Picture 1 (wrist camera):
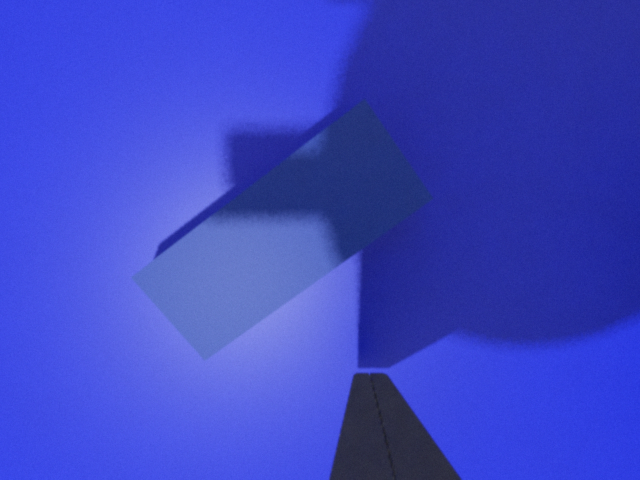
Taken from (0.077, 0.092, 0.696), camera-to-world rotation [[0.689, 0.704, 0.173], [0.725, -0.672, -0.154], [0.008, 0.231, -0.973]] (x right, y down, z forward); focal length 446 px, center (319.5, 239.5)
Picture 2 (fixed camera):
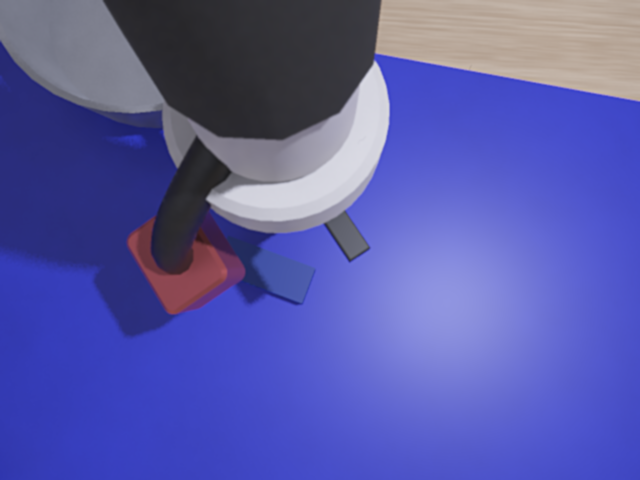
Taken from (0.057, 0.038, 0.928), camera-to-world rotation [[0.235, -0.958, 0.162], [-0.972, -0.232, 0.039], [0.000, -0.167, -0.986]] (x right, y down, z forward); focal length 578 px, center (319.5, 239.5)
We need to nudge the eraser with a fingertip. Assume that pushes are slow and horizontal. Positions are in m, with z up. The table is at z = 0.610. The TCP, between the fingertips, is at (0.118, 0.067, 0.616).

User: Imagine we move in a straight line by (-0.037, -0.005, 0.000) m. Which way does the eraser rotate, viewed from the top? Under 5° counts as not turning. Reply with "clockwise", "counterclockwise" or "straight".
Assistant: clockwise
